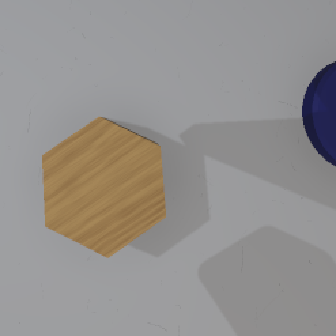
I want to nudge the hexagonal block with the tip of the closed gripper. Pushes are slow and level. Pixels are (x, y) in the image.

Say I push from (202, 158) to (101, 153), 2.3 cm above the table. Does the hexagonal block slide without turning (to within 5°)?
No.
